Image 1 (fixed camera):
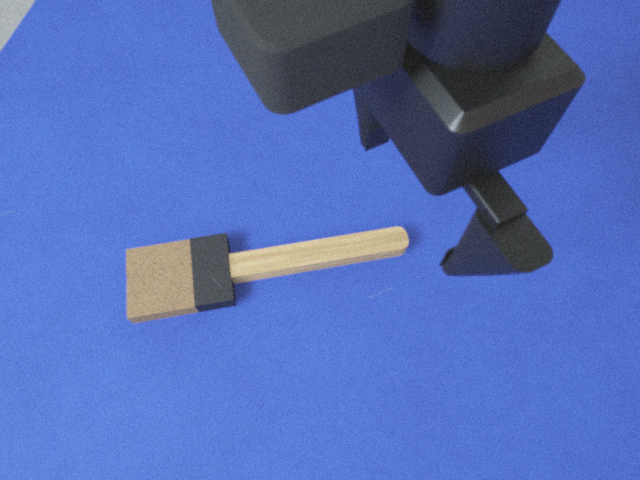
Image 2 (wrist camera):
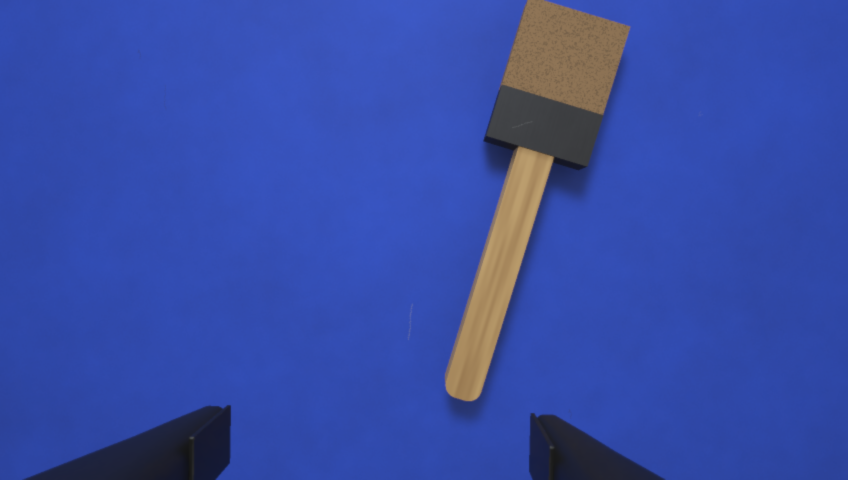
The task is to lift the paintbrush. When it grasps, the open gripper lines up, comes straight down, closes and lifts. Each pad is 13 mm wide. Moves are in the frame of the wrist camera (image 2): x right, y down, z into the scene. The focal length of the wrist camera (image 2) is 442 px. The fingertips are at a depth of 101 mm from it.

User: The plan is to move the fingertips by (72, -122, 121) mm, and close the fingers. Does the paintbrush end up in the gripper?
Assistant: Yes

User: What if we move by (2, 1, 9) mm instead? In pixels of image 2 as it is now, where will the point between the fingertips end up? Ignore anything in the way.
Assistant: (393, 424)
